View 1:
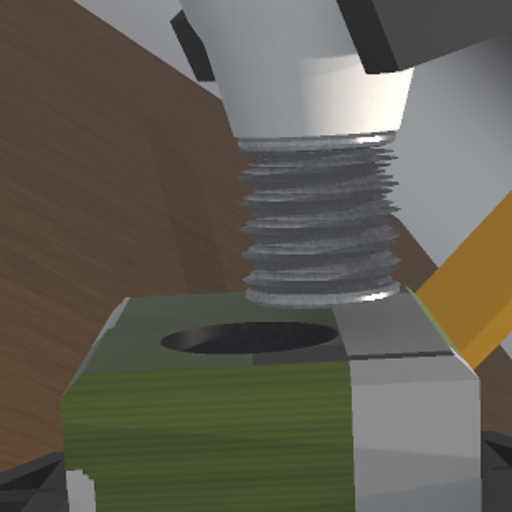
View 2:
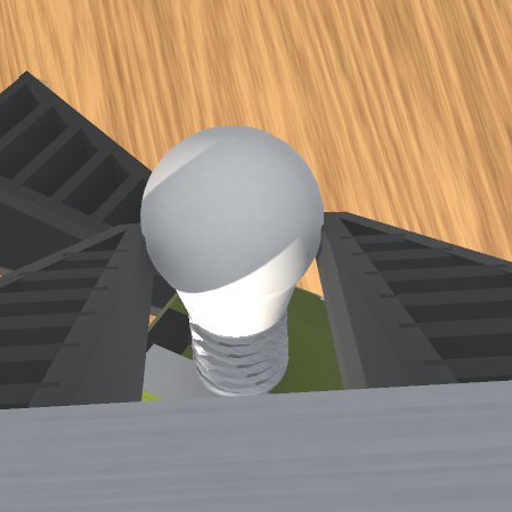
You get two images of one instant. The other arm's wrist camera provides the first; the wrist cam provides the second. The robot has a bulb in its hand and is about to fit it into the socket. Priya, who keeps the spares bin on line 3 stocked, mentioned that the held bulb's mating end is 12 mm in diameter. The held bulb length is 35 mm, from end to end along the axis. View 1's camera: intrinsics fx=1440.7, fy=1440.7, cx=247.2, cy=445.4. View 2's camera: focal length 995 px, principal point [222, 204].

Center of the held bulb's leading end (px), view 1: [322, 296]
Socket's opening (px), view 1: [249, 337]
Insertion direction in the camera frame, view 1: [0.05, 0.97, 0.25]
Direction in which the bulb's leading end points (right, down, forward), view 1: [0.05, 0.97, 0.25]
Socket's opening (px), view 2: [237, 333]
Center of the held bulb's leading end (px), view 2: [240, 363]
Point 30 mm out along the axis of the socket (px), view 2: [226, 156]
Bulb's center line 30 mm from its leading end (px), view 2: [230, 180]
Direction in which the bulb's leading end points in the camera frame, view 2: [0.05, 0.75, 0.66]
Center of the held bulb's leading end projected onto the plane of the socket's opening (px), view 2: [241, 374]
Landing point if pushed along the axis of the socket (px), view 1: [323, 324]

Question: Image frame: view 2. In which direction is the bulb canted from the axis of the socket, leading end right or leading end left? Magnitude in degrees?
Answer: 0 deg

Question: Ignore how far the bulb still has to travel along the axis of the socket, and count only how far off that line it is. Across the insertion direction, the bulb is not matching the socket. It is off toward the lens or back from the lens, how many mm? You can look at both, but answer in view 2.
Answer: Toward the lens, 6.7 mm.

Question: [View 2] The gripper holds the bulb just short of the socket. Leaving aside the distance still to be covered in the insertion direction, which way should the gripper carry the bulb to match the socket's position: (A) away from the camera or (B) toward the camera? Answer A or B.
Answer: A
